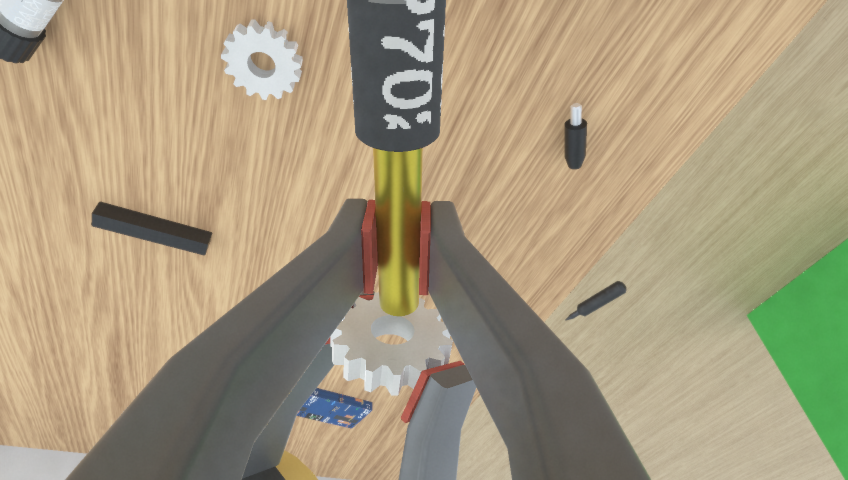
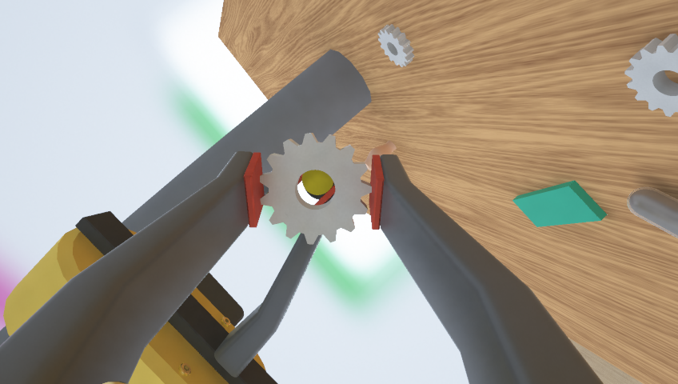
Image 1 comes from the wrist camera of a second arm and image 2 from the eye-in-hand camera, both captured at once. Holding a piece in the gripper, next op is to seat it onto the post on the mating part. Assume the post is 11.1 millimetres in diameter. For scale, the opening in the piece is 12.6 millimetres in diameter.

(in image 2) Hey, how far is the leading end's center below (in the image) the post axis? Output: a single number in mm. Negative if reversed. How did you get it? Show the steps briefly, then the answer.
Leading end at (316, 186), post at (317, 179)
Gap along the axis ≈ 9.4 mm
Pushed straight on, it lands at (317, 186)
Its miss has a component of 7.0 px toward the bottom of the picture
Scale that way ≈ 2.83 px/mm
Offset = 7.0 / 2.83 = 2.5 mm
Answer: 2.5
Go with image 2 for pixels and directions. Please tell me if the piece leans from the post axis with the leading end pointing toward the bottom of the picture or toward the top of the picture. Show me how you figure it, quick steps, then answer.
Leading end at (316, 186)
10 mm back along its center line: (314, 191)
If it were straight, that would be at (315, 186)
The difference has a component of 4.6 px toward the bottom of the picture
At about 3.27 px/mm, that's 4.6 / 3.27 = 1.4 mm
Its rear end leans asin(1.4 / 10) = 8° that way, so its leading end points toward the top of the picture
Answer: up
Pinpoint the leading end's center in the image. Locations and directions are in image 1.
(392, 329)
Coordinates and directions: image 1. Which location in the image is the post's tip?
(399, 301)
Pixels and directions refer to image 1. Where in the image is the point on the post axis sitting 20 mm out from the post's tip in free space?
(399, 349)
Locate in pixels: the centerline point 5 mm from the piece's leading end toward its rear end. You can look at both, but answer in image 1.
(391, 342)
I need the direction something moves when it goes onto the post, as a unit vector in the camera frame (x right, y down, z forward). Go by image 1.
[0.02, -0.79, -0.61]
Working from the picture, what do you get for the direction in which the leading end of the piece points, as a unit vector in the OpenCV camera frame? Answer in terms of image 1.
[0.11, -0.85, -0.52]
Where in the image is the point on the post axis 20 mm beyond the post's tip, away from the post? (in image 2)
(314, 178)
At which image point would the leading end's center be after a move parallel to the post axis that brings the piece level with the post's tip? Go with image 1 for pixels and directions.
(392, 305)
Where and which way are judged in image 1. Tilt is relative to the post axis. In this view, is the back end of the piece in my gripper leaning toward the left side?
Yes
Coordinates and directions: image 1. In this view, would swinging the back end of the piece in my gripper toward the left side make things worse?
Yes
